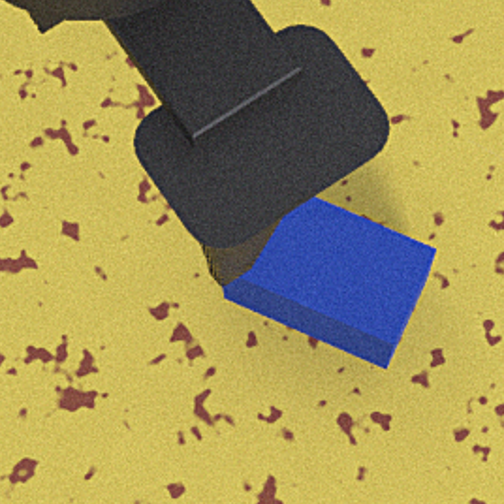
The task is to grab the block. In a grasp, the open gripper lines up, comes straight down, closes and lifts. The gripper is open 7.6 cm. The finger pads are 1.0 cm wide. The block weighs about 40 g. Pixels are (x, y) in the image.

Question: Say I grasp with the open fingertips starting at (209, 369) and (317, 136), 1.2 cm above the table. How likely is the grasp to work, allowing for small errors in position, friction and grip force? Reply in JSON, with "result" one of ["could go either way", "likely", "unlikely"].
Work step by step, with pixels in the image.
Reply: Way in: clear.
The fingers overlap it by 1.7 cm from their tips.
Width at the pads: 2.9 cm
Once gripped, the pads press on it head-on.
Weight: about 40 g
Center of mass: (327, 274), 1.9 cm horizontally from the middle of where it's gripped
The pads can hold that.
Answer: {"result": "likely"}
